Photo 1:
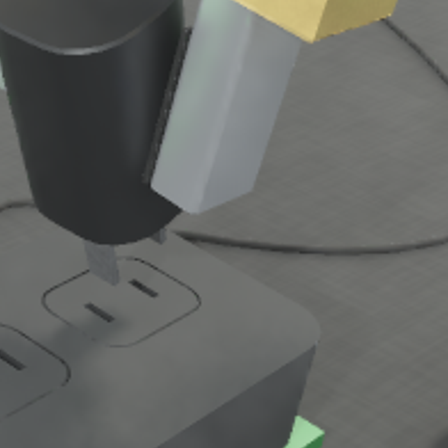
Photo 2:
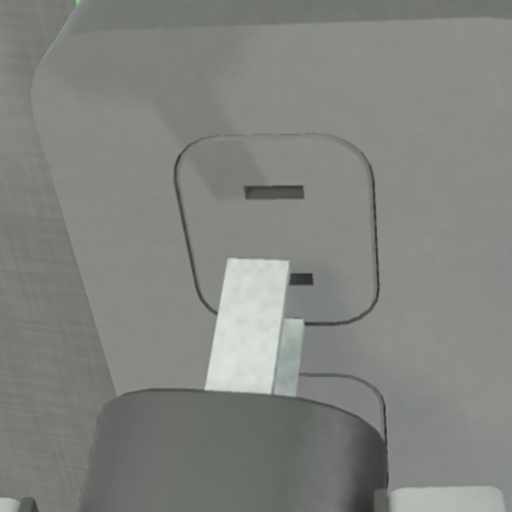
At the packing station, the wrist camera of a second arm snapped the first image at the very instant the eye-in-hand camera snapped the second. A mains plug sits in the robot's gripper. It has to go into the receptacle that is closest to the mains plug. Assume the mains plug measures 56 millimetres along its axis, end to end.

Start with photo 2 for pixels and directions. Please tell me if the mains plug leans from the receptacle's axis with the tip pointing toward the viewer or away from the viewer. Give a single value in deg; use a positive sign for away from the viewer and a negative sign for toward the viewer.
-20

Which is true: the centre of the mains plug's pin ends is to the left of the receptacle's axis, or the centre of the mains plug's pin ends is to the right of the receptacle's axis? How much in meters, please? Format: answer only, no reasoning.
0.0001 m left

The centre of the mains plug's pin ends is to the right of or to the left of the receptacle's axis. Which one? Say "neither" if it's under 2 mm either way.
neither

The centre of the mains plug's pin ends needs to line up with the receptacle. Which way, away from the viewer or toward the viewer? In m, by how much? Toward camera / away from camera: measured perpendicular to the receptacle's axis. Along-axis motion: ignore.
0.0000 m
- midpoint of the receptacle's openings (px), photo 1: (121,300)
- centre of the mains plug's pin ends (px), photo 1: (128,257)
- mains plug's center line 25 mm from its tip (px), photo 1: (110,151)
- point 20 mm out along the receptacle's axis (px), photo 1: (136,206)
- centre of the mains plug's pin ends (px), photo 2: (268,290)
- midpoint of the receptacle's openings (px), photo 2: (279,237)
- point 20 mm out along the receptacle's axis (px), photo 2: (256,361)
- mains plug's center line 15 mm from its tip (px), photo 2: (249,421)
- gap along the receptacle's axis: 0.0094 m
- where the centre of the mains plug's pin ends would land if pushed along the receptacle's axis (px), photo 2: (279,237)
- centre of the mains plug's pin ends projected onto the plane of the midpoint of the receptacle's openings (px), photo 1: (121,299)

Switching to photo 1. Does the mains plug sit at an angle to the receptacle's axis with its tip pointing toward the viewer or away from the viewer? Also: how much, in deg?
14° away

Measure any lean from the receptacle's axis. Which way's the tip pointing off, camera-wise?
Away from the camera.
